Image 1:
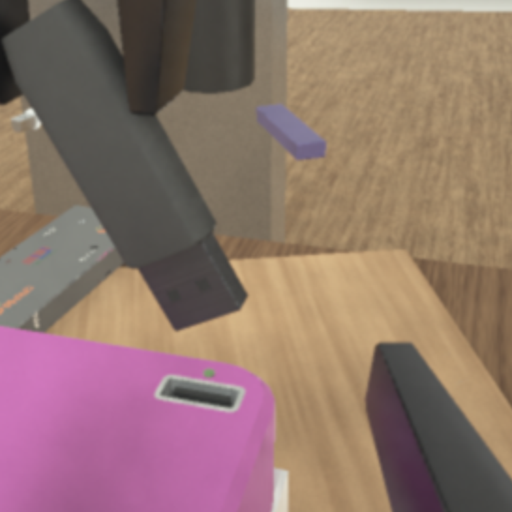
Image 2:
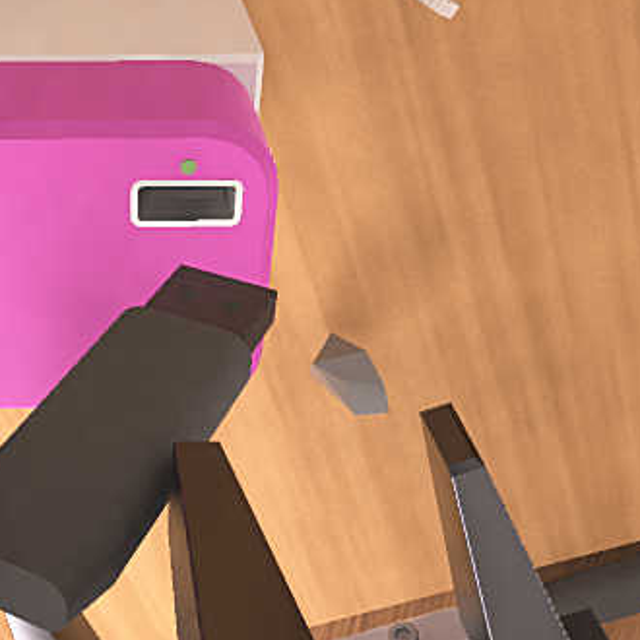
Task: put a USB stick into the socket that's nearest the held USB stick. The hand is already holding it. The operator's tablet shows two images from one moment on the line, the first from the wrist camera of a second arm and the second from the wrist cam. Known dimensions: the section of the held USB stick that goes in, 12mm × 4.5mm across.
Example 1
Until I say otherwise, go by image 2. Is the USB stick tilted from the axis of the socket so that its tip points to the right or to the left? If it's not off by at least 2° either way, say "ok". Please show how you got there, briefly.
Tip at [227, 292]
30 mm back along its center line: [109, 442]
If it were straight, that would be at [266, 469]
The difference has a component of 148.8 px to the left
At about 10.76 px/mm, that's 148.8 / 10.76 = 13.8 mm
Its rear end leans asin(13.8 / 30) = 27° that way, so its tip points to the right
So: Right
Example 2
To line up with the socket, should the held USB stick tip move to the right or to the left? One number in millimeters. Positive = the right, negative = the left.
-2.7
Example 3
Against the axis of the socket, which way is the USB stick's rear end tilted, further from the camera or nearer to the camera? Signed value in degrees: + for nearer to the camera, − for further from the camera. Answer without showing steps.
8
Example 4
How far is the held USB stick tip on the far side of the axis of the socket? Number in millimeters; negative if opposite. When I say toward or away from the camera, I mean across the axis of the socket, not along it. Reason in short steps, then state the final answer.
Image 2: tip at [227, 292], socket at [186, 203]
Image 1: tip at [211, 314], socket at [199, 393]
Let g be the gap along the axis, d the offset away from image 2's camera, and s the offset to the right in image 2
s ≈ 2.7 mm
In image 2 it looks 11.0 mm out along the axis: 0.48 g + 0.88 d - 0.02 s = 11.0
In image 1 it looks 11.5 mm out along the axis: 0.79 g - 0.61 d - 0.06 s = 11.5
Solving: g = 17.2 mm, d = 3.2 mm
So: 3.2
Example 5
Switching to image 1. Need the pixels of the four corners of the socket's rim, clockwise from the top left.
[168, 377], [240, 390], [232, 409], [158, 395]
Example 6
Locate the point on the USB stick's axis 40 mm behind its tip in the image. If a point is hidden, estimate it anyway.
[75, 80]
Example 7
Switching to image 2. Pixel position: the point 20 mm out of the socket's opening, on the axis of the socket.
[202, 287]
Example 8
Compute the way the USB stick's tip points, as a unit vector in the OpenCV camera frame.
[0.48, -0.46, 0.75]
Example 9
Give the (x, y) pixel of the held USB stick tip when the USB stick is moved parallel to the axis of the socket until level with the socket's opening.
[211, 220]
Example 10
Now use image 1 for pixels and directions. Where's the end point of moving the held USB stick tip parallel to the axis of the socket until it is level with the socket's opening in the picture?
[214, 406]
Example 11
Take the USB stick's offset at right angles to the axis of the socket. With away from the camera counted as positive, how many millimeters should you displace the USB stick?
3.4 mm
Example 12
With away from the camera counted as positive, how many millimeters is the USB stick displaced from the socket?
-3.4 mm
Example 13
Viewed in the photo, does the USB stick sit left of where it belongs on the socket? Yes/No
No
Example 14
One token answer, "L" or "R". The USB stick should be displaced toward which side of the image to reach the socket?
L
